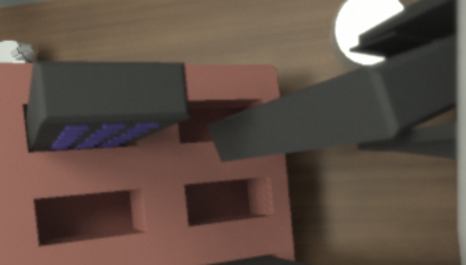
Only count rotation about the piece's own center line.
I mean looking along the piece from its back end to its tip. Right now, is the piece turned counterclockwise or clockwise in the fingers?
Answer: Counterclockwise
